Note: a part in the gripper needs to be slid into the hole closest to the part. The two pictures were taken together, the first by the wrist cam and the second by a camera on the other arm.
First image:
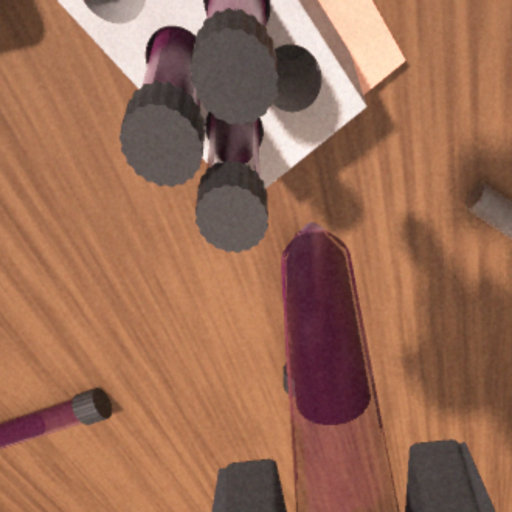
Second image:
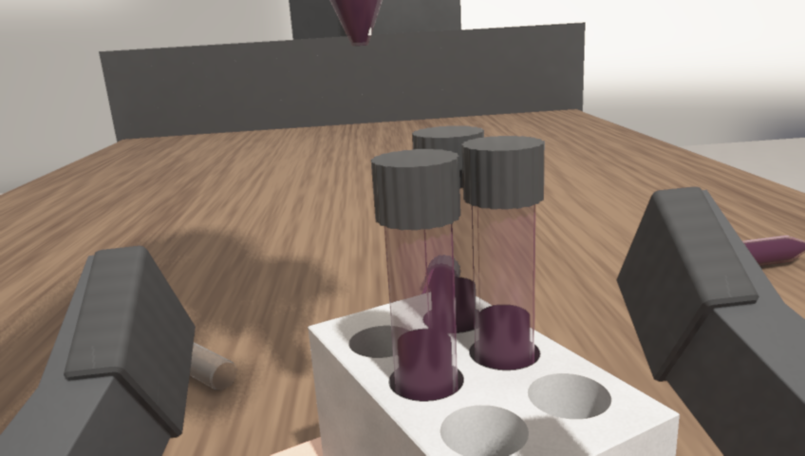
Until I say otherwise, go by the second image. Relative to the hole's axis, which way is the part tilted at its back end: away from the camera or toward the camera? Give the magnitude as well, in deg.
0°
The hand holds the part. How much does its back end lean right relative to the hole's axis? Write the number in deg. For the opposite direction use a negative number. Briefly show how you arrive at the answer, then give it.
Tip at [360, 45]
10 mm back along its center line: [357, 6]
If it were straight, that would be at [357, 6]
The difference has a component of 0.0 px right
At about 3.81 px/mm, that's 0.0 / 3.81 = 0.0 mm
Its back end leans asin(0.0 / 10) = 0° that way
Answer: 0
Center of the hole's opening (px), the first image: [291, 79]
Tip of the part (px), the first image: [311, 229]
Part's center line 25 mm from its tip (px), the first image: [319, 289]
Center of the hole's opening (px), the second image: [382, 341]
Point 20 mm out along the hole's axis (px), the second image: [377, 280]
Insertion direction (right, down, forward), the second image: [0.06, 0.95, 0.31]
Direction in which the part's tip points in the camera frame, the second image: [0.06, 0.95, 0.31]
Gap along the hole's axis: 86.1 mm
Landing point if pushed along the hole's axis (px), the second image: [381, 333]
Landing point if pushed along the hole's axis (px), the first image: [294, 94]
